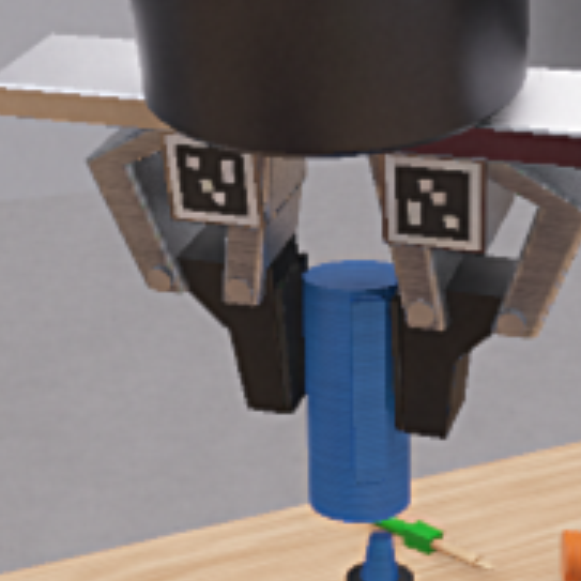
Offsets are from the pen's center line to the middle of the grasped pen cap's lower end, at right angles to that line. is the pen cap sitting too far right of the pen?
no

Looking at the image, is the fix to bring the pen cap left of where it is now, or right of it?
The fix is to bring it right.
